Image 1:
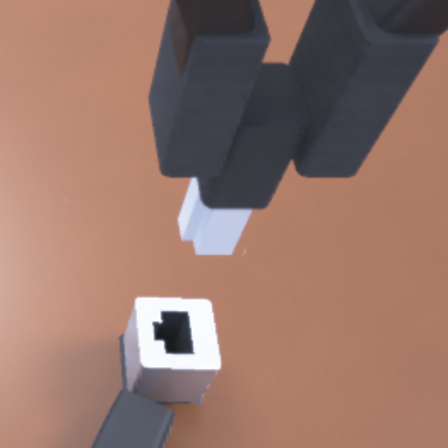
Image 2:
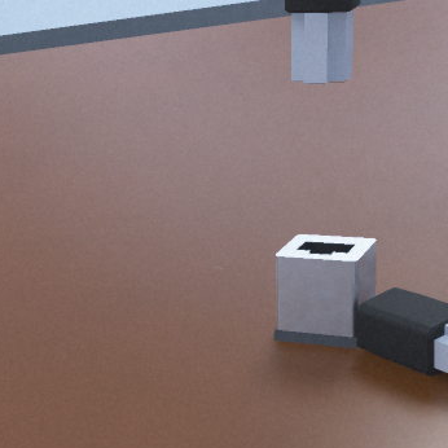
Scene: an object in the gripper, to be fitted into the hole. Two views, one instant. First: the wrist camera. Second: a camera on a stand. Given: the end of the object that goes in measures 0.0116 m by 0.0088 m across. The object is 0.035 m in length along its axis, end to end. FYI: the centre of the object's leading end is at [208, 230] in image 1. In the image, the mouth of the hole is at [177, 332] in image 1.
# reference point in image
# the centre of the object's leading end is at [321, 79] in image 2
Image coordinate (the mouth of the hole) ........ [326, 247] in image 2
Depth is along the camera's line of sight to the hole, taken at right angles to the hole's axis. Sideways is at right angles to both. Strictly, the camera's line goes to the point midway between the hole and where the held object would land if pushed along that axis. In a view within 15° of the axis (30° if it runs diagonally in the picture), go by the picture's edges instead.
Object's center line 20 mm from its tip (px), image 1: [236, 159]
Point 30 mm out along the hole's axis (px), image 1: [209, 258]
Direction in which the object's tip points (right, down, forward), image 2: [0.07, 0.93, 0.35]
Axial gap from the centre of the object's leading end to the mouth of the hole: 39.0 mm
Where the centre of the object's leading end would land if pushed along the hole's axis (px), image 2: [322, 250]
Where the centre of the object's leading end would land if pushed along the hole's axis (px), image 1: [166, 331]

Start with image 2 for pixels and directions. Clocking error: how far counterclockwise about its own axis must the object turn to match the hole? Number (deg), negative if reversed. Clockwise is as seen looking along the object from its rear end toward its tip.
-1.7

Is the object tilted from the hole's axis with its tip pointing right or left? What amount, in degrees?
Left, 1.2°

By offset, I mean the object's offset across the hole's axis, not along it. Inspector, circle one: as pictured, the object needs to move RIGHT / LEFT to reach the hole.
Right

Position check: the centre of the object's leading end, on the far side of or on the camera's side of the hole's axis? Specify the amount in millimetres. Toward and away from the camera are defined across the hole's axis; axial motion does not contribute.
Camera's side, 2.5 mm

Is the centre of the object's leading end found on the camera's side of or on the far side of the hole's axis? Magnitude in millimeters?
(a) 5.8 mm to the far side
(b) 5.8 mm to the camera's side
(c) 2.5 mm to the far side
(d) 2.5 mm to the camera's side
d

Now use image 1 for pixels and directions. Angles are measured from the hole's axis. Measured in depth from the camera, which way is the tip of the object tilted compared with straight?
Away from the camera

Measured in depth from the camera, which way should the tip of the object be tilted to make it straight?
Toward the camera
